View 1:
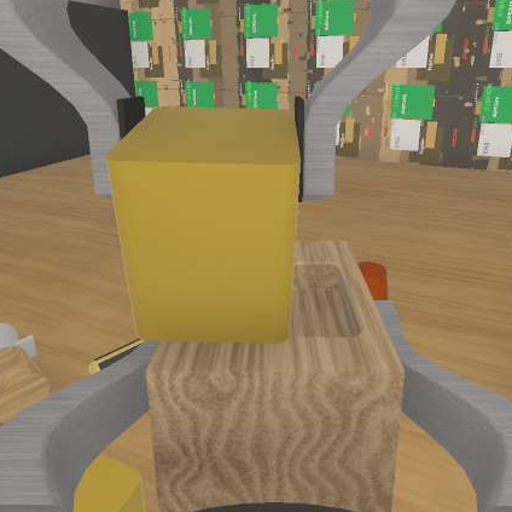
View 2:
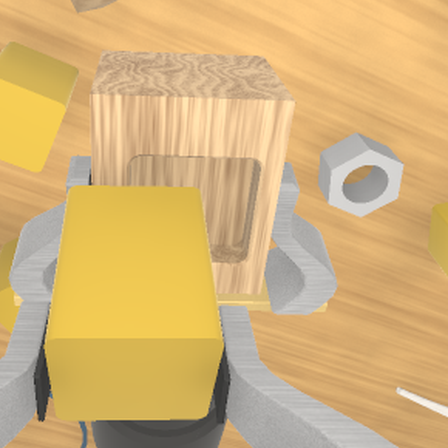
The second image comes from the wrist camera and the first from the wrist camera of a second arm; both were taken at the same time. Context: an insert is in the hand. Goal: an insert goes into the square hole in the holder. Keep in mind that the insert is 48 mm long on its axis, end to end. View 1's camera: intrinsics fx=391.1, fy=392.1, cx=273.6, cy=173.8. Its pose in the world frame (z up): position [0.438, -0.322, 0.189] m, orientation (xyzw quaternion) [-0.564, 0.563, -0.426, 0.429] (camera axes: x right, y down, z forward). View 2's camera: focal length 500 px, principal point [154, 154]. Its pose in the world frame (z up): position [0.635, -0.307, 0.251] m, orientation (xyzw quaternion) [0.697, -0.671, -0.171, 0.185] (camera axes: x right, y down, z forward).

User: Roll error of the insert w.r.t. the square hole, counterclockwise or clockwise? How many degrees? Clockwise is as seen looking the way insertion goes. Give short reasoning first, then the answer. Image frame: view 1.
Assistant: Across its leading end, its midline runs from [154, 285] to [288, 289]
Matched to the square hole, that would run from [154, 285] to [288, 289]
So it's rolled about 0°
So: 0°

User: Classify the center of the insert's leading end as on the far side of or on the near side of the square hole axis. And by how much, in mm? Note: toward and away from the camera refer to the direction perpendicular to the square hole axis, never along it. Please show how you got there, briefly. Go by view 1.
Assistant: View 1: leading end at [221, 287], square hole at [283, 292]
View 2: leading end at [134, 232], square hole at [191, 214]
Let g be the gap along the axis, d the offset away from view 1's camera, and s the offset to the right in view 1
s ≈ -18.2 mm
In view 1 it looks 1.3 mm out along the axis: 0.86 g + 0.51 d + 0.04 s = 1.3
In view 2 it looks 3.2 mm out along the axis: 0.57 g - 0.82 d + 0.1 s = 3.2
Solving: g = 4.2 mm, d = -3.2 mm
So: 3.2 mm to the near side

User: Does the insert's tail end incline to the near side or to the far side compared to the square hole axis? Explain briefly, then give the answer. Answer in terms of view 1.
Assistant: If it were straight, the insert would be seen about 60° from end-on
It's seen about 49° from end-on
Its tail end leans 60 - 49 = 11° to the near side, so its leading end points to the far side
So: Near side
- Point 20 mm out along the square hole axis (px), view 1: [283, 230]
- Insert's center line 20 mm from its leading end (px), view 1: [219, 228]
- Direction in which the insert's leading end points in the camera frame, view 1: [-0.02, 0.90, 0.43]
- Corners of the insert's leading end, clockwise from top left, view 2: [66, 185], [202, 187], [190, 272], [74, 271]
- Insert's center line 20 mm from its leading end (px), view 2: [133, 286]
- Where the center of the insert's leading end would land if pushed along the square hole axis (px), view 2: [134, 224]
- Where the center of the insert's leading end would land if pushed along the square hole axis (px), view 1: [222, 300]
